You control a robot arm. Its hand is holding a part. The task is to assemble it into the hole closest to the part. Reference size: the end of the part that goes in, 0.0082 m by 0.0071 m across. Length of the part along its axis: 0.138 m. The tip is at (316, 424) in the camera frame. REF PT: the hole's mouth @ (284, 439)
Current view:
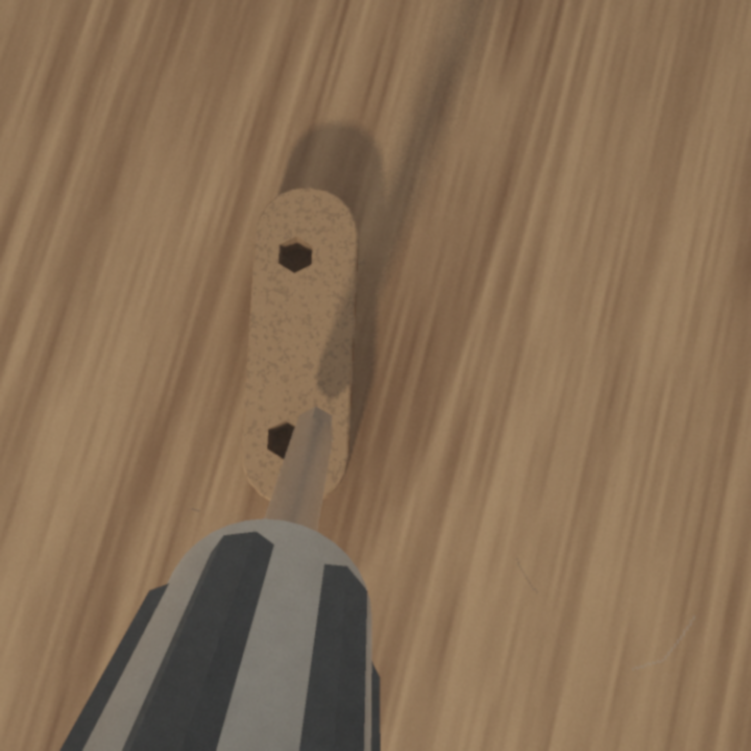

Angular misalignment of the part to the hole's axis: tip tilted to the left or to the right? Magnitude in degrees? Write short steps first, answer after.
Tip at (316, 424)
50 mm back along its center line: (295, 507)
If it were straight, that would be at (299, 395)
The difference has a component of 4.5 px to the left
At about 6.3 px/mm, that's 4.5 / 6.3 = 0.7 mm
Its back end leans asin(0.7 / 50) = 1° that way, so its tip points to the right
Answer: 1° right
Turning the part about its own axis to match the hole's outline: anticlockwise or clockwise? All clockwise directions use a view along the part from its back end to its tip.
Clockwise
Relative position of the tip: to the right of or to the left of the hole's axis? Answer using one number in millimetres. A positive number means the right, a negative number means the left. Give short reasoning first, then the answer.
Tip at (316, 424), hole at (284, 439)
Gap along the axis ≈ 7.4 mm
Pushed straight in, it lands at (317, 427)
Its miss has a component of 32.7 px to the right
Scale that way ≈ 4.48 px/mm
Offset = 32.7 / 4.48 = 7.3 mm
Answer: 7.3
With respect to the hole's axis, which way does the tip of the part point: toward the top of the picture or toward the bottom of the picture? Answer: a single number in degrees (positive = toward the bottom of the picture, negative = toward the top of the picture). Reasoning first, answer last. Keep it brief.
Tip at (316, 424)
50 mm back along its center line: (295, 507)
If it were straight, that would be at (299, 395)
The difference has a component of 111.4 px toward the bottom of the picture
At about 6.31 px/mm, that's 111.4 / 6.31 = 17.7 mm
Its back end leans asin(17.7 / 50) = 21° that way, so its tip points toward the top of the picture
Answer: -21
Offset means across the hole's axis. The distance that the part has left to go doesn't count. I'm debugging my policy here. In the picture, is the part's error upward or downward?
Upward
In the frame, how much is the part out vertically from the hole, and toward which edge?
2.8 mm, toward the top edge
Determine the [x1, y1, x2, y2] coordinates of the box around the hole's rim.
[267, 421, 302, 458]
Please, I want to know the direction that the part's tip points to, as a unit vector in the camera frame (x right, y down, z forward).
[0.00, -0.21, 0.98]
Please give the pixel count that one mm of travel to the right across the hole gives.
4.5
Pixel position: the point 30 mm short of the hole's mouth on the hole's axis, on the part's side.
(270, 428)
